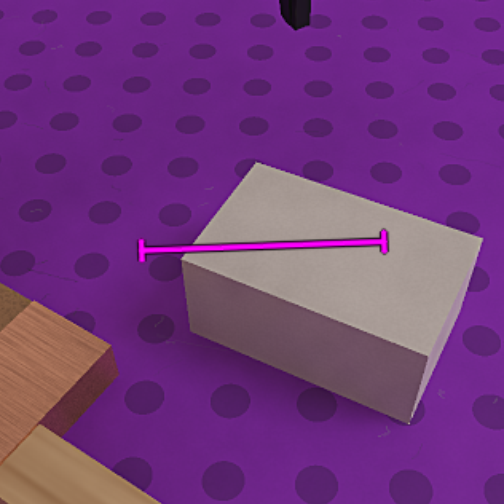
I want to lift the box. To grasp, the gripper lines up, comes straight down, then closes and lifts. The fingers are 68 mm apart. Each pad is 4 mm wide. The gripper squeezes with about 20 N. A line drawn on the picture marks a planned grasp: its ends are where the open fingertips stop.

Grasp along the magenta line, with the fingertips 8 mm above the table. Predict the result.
It slips out as the fingers close.
